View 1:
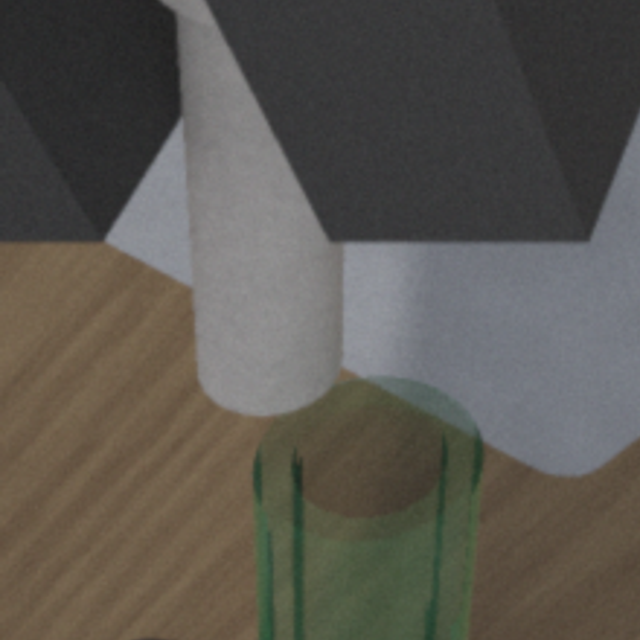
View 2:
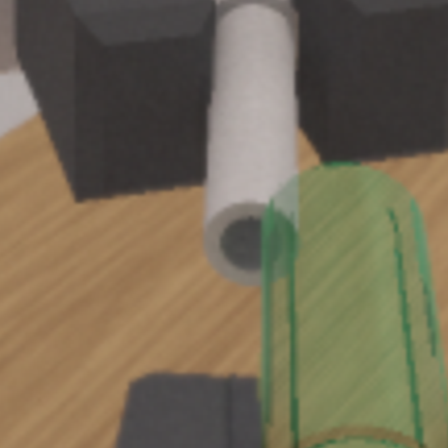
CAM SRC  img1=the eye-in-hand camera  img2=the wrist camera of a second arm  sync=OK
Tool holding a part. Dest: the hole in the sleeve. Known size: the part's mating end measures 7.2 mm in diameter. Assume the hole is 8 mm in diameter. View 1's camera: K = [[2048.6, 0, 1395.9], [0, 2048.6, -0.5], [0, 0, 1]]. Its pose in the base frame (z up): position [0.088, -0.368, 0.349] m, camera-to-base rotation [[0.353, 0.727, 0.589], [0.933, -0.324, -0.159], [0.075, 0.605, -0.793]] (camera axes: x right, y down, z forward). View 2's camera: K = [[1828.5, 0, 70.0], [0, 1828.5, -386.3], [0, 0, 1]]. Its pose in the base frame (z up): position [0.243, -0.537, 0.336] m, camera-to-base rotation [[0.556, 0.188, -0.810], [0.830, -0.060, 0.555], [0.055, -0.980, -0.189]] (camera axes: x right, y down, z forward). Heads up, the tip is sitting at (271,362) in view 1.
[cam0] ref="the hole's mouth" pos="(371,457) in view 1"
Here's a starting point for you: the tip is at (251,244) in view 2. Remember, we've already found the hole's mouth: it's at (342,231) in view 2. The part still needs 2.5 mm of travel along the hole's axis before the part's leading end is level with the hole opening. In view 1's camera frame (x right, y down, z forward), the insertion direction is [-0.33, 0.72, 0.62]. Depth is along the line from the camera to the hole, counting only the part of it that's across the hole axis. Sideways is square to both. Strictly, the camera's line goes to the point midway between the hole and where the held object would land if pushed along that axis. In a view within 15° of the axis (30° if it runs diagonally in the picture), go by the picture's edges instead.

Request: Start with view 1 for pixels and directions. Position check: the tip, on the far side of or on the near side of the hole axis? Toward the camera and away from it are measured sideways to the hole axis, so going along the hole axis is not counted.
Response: far side
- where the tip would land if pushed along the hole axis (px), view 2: (251,264)
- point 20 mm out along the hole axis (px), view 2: (333,90)
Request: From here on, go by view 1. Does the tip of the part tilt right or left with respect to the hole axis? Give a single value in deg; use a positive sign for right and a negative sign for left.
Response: 0
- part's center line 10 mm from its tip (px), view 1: (268,249)
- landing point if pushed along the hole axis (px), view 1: (271,389)
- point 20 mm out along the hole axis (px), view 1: (377,230)
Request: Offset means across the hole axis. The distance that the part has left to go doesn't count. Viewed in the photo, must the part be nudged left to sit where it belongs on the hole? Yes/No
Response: No
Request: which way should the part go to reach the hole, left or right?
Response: right
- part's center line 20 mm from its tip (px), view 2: (253,104)
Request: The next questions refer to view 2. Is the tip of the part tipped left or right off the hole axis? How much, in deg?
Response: 0°
